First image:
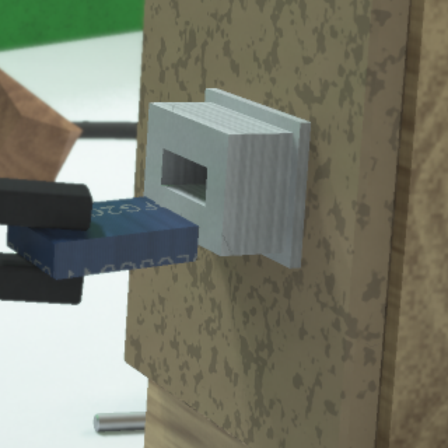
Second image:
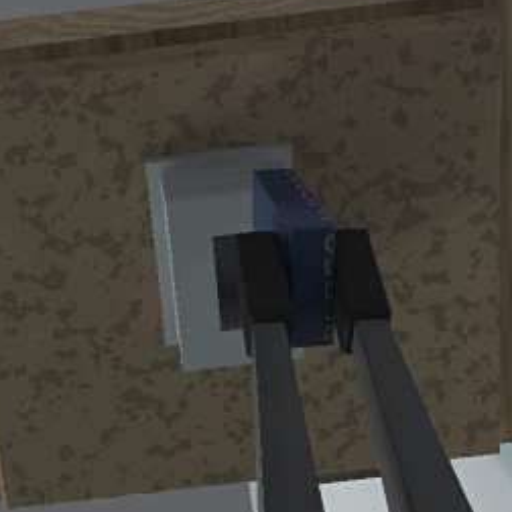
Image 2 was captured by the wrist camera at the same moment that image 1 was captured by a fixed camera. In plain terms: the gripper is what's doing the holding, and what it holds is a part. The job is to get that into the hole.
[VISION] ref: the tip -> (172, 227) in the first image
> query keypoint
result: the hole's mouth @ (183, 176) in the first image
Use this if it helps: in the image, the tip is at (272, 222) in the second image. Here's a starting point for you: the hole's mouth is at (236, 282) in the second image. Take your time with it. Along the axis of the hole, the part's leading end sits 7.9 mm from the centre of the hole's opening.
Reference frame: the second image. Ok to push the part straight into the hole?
Not yet. Swing the part's rear end 4 degrees left and 5 degrees away from the camera, pivoting on its tip. Turn it 5 degrees counterclockwise, as seen from its rear end. Move the part 7.7 mm left and 12.0 mm away from the camera. Then push it straight in.
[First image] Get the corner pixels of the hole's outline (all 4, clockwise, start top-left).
(163, 148), (207, 167), (205, 206), (160, 185)
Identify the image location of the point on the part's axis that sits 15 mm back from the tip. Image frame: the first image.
(83, 238)
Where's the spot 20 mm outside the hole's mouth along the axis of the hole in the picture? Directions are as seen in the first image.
(65, 180)
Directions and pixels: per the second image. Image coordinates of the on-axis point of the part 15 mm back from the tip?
(296, 261)
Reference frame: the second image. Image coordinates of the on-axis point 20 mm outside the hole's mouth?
(257, 354)
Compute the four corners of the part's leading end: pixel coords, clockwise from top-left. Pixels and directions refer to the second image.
(252, 169), (291, 167), (291, 273), (253, 275)
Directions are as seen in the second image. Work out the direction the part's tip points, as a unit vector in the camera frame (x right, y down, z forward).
[-0.05, -0.24, 0.97]
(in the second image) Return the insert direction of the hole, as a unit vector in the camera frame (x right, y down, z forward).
[-0.02, -0.34, 0.94]
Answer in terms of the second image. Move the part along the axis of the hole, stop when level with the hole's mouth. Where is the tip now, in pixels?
(263, 199)
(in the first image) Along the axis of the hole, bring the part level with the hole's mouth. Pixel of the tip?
(219, 225)
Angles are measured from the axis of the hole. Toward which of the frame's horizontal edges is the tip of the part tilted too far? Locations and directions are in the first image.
Toward the top edge
